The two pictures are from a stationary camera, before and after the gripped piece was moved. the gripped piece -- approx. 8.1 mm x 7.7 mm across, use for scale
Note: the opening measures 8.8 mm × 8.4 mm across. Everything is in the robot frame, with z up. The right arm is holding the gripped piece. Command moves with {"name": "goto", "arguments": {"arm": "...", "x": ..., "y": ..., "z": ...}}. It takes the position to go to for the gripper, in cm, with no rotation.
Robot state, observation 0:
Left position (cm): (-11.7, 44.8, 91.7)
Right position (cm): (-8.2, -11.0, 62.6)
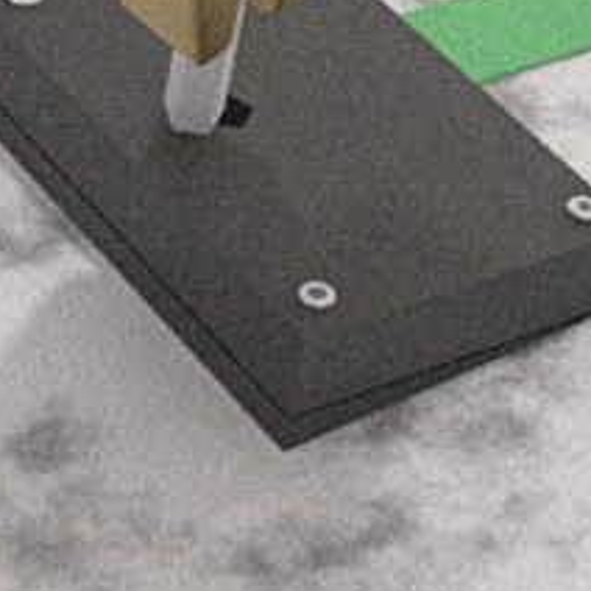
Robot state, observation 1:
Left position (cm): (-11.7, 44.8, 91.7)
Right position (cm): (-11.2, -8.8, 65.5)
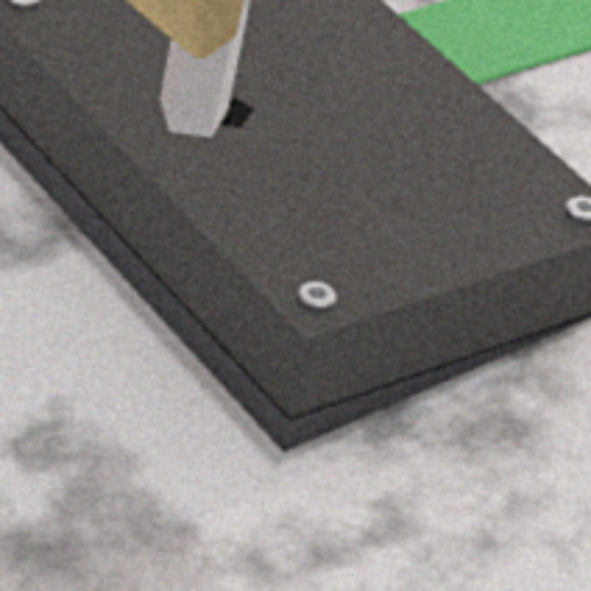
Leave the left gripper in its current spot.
{"name": "goto", "arguments": {"arm": "left", "x": -11.7, "y": 44.8, "z": 91.7}}
